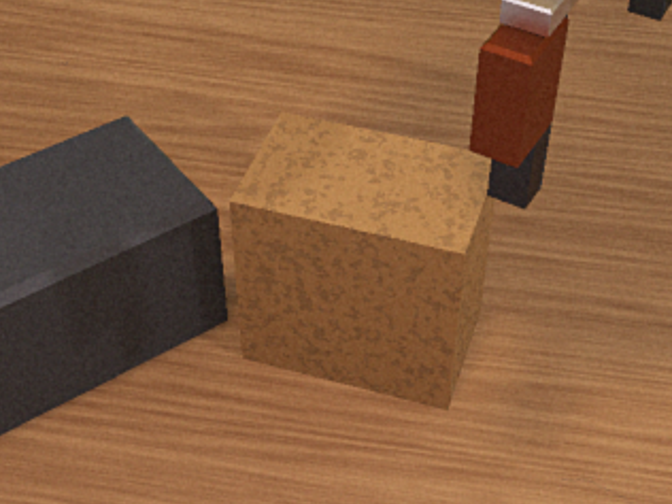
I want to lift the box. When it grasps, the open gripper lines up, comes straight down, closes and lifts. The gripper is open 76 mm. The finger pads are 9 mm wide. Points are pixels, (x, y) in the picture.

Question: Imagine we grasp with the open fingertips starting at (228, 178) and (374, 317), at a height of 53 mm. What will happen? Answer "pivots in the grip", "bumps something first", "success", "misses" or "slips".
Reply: slips
